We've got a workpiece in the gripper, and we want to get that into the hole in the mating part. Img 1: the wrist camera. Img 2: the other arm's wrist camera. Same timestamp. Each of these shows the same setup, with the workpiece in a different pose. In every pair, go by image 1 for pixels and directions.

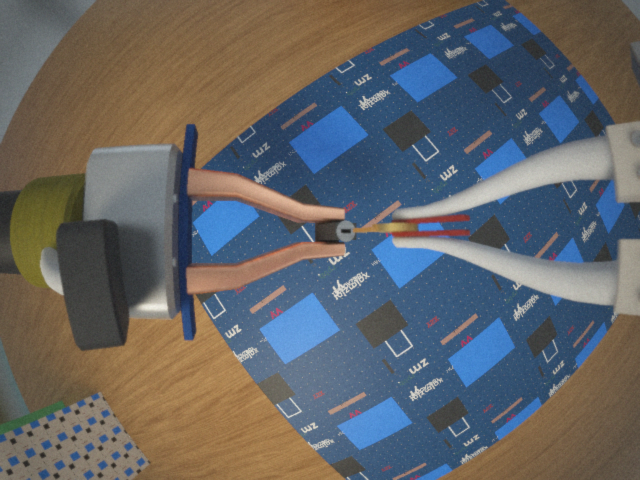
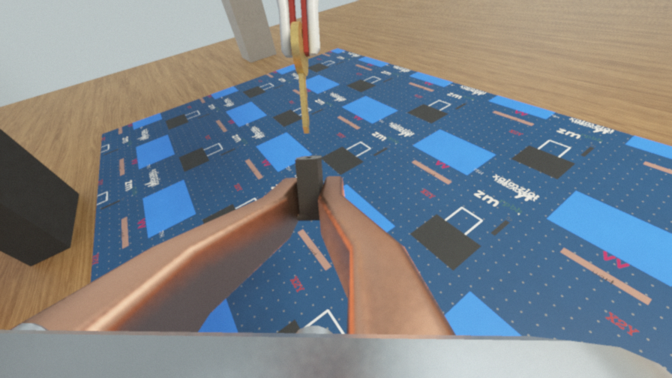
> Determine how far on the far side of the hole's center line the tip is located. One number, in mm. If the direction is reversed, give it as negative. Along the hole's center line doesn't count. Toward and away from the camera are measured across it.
0.0

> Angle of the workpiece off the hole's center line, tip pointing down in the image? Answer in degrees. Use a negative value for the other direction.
0
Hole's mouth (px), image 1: (346, 231)

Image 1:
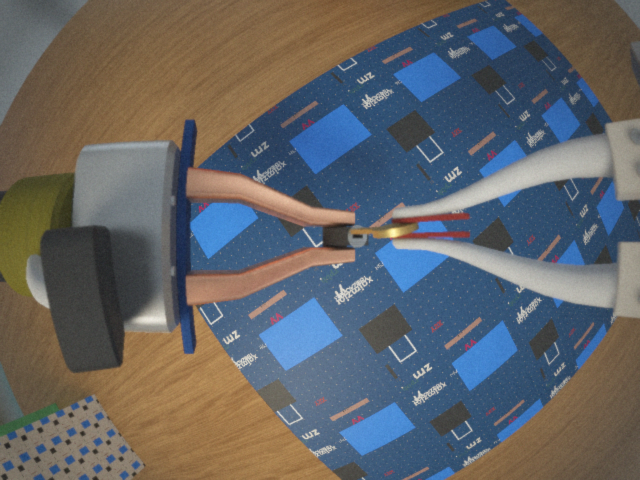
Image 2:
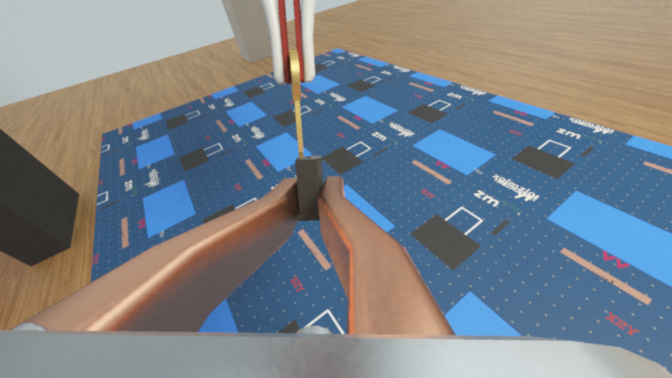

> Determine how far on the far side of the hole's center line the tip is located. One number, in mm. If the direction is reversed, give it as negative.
-3.2

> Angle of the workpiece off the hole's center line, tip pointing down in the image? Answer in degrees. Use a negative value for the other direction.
0
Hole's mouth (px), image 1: (357, 236)
